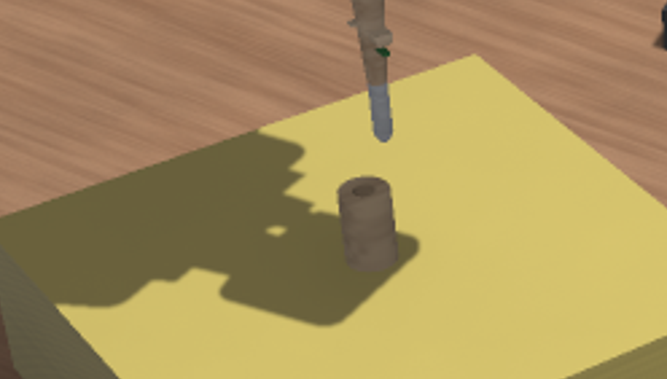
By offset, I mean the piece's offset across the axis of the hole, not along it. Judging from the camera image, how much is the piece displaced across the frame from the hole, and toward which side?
5.7 mm toward the right
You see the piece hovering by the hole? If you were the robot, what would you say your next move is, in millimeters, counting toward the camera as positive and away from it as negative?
+9.2 mm
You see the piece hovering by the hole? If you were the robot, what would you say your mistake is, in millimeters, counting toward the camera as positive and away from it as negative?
-9.2 mm
